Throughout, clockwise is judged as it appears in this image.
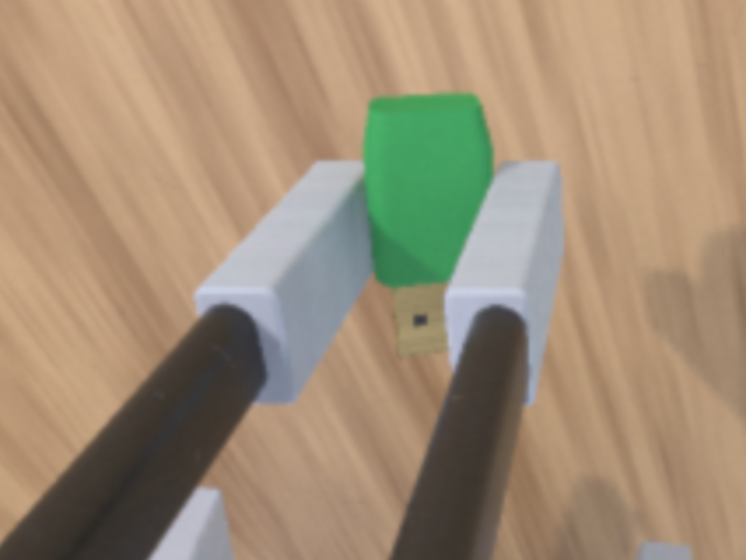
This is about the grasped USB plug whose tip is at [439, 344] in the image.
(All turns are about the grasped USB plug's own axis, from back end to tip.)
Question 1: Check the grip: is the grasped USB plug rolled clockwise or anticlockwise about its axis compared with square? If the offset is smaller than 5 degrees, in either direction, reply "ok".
Anticlockwise
